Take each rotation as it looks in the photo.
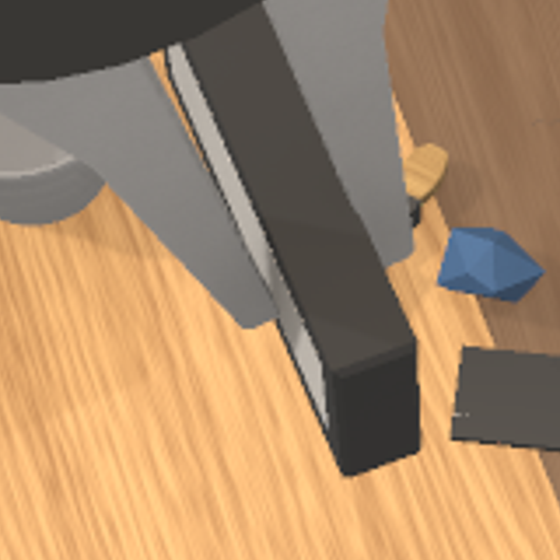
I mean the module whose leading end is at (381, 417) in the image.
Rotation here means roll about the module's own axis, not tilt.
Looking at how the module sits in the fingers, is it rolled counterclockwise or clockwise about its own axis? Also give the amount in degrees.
10.0° clockwise
